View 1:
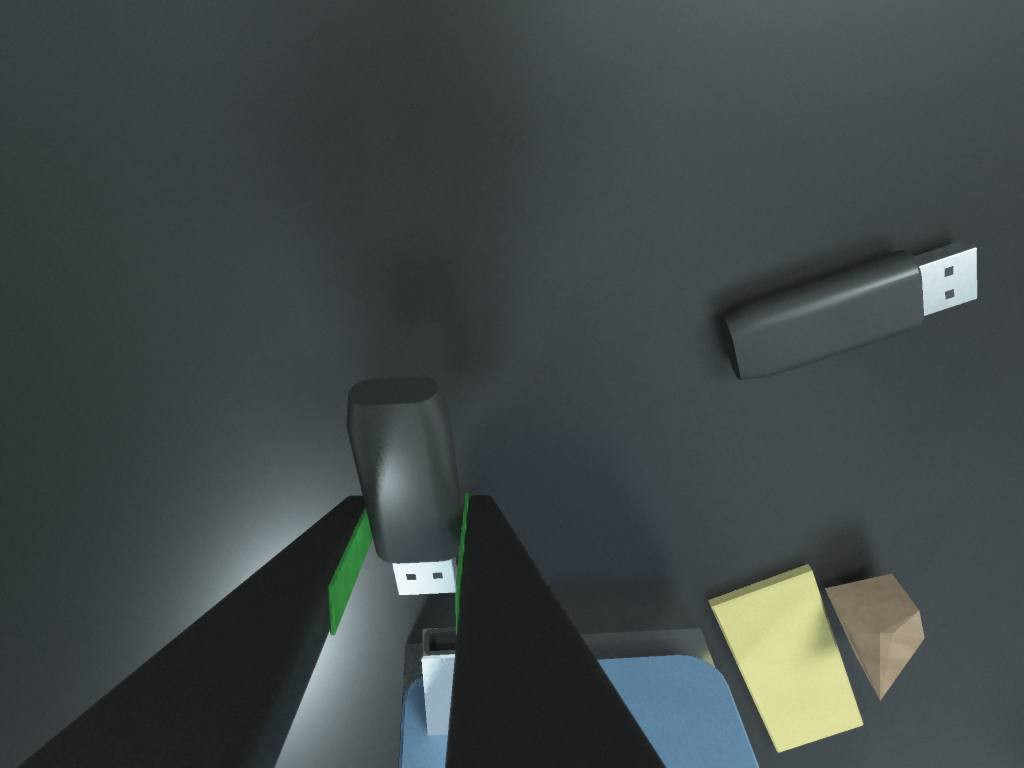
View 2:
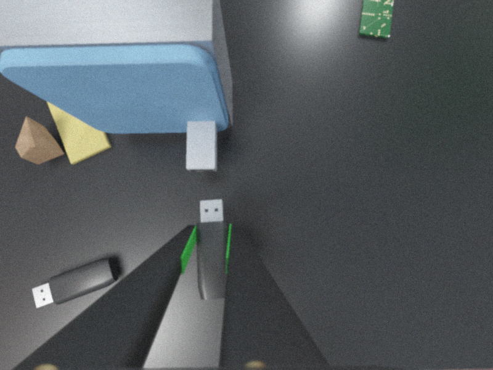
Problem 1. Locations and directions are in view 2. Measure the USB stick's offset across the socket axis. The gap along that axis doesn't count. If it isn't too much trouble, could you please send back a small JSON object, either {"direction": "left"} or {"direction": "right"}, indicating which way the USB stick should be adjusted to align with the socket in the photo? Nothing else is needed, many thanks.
{"direction": "left"}
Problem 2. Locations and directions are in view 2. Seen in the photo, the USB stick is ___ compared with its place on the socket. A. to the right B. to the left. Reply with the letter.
A
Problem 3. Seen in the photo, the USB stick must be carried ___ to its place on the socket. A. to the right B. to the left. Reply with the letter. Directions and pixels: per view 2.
B
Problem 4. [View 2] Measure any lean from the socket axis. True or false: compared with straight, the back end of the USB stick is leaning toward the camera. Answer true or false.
true
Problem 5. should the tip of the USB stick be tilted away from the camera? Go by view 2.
no
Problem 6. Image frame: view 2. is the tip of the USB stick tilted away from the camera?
yes
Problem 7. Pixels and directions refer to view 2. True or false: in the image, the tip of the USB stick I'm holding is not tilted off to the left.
False
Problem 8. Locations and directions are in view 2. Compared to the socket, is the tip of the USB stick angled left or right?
Left.
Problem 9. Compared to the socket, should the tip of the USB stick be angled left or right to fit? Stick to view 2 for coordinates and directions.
Right.
